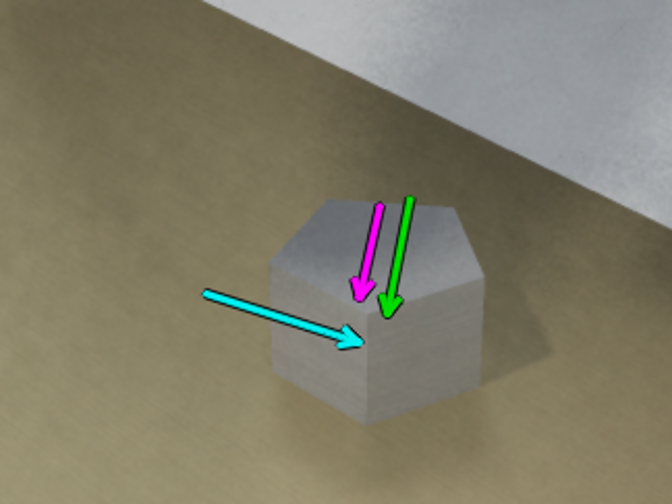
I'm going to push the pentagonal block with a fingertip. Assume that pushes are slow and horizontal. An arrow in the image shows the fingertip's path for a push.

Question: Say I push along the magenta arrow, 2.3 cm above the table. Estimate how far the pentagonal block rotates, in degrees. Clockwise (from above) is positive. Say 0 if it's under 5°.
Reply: -26
